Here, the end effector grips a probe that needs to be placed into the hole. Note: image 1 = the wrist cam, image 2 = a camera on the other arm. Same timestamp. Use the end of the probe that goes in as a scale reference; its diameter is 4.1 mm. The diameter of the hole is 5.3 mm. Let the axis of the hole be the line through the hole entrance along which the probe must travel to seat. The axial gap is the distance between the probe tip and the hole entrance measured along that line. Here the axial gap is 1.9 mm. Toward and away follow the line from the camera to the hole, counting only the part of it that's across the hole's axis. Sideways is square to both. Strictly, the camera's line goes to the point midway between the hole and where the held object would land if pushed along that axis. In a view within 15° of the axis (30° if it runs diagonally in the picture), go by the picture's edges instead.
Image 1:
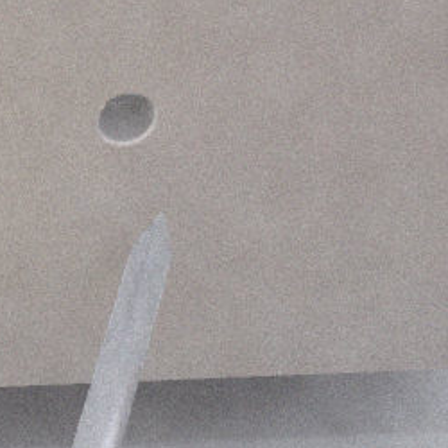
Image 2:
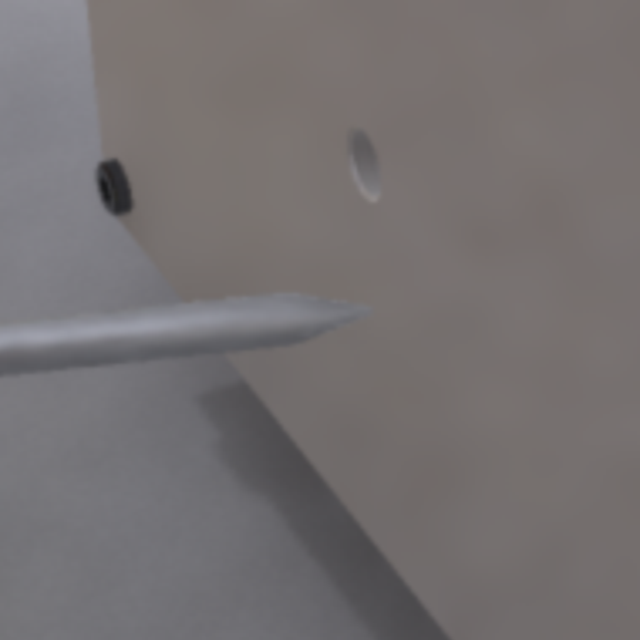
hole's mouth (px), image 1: [126, 120]
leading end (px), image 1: [162, 214]
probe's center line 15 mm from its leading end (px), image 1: [133, 317]
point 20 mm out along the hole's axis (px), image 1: [157, 262]
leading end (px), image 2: [371, 310]
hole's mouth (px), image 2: [363, 163]
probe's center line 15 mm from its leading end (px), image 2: [175, 331]
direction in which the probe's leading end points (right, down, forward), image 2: [0.98, -0.11, 0.14]
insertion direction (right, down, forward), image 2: [0.88, -0.27, 0.40]
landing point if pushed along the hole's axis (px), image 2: [393, 304]
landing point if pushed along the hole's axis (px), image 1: [159, 202]

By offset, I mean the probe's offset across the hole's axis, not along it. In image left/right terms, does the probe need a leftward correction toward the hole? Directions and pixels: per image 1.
Yes

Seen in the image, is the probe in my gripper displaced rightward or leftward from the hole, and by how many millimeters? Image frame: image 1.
Rightward, 1.4 mm

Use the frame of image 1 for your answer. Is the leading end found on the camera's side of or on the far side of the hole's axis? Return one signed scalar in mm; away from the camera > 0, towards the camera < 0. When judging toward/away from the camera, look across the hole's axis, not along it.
11.0

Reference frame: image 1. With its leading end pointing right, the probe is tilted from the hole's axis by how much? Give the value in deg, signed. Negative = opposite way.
18.0

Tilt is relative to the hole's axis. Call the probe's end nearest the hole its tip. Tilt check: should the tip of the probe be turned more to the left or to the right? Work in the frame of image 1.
left

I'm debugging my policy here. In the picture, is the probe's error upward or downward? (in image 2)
Downward

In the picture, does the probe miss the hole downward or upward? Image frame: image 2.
It misses downward in the picture.
